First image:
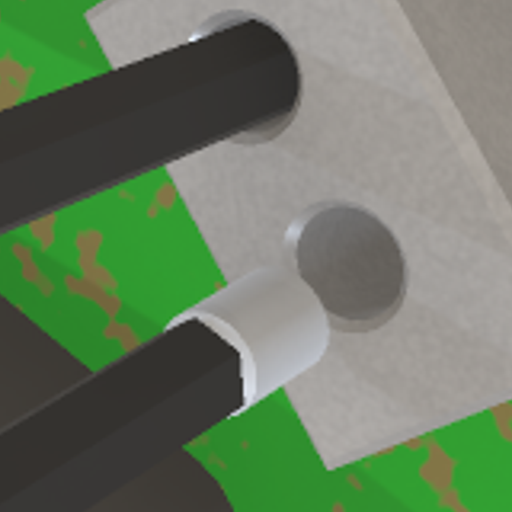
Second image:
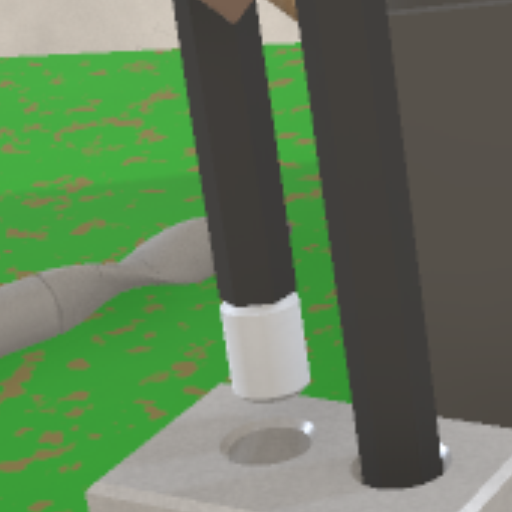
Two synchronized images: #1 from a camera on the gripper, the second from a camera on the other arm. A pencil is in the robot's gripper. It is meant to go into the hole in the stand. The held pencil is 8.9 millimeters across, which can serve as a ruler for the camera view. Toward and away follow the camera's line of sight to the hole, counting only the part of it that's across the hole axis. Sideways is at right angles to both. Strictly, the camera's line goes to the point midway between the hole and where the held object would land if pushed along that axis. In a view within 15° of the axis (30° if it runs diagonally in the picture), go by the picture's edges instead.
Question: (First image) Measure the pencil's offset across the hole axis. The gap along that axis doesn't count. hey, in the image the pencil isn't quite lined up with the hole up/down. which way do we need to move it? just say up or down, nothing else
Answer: up

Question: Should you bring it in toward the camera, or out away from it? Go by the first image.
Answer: In toward the camera

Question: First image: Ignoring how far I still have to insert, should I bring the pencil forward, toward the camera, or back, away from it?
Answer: I should bring it forward.

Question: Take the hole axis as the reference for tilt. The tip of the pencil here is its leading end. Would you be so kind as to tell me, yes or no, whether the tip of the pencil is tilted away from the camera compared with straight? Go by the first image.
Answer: No

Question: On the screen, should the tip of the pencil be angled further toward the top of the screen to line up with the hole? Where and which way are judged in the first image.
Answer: No
